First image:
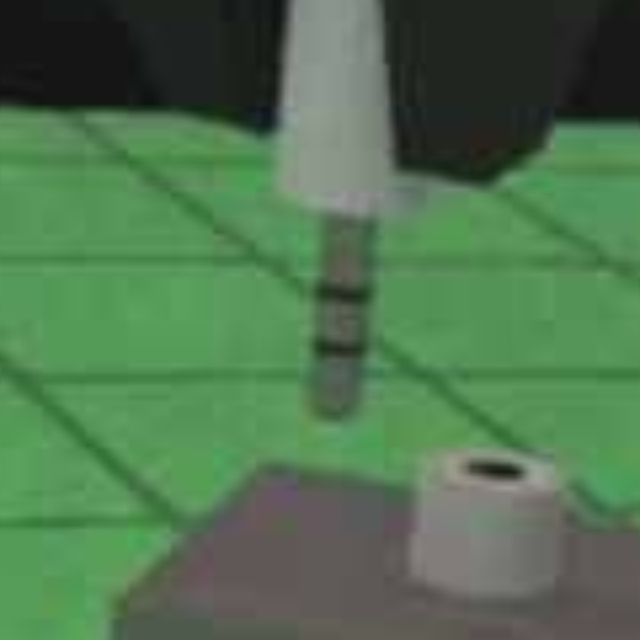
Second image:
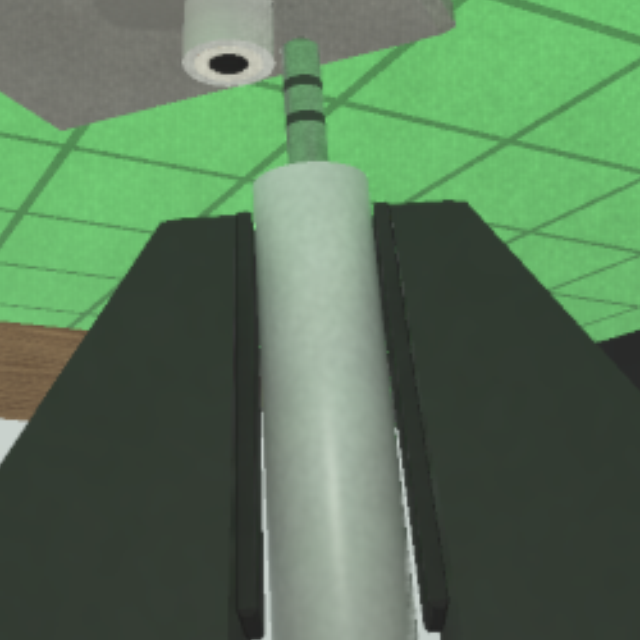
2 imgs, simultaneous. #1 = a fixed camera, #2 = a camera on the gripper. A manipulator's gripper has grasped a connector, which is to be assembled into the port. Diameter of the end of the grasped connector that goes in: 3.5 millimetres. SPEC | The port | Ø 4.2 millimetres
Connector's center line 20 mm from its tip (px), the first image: (361, 101)
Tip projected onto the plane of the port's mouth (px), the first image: (327, 461)
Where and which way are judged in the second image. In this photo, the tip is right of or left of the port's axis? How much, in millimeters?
Right, 6.9 mm
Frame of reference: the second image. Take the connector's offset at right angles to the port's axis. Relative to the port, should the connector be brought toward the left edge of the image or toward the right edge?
It should be brought toward the left edge.
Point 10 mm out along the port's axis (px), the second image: (228, 153)
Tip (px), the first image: (332, 416)
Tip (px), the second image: (299, 44)
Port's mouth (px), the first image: (495, 470)
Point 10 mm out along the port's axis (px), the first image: (514, 318)
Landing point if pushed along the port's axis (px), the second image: (298, 17)
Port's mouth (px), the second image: (228, 64)
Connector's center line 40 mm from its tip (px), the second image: (336, 530)
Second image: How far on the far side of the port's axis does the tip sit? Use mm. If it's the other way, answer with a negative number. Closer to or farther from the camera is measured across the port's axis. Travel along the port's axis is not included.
-8.3
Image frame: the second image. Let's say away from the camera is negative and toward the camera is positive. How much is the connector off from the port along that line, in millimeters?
+8.3 mm
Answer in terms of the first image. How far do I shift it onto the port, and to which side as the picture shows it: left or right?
10.5 mm to the right
